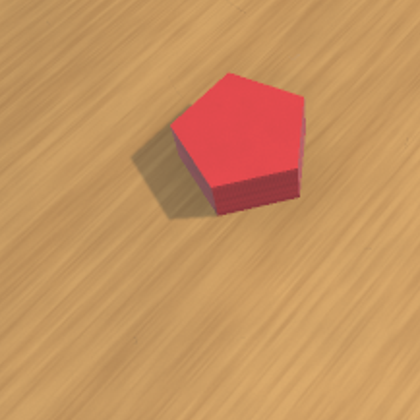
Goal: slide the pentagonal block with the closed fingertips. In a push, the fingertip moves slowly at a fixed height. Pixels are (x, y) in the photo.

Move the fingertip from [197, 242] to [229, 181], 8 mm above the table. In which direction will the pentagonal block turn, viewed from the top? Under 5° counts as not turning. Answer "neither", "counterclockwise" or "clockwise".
neither
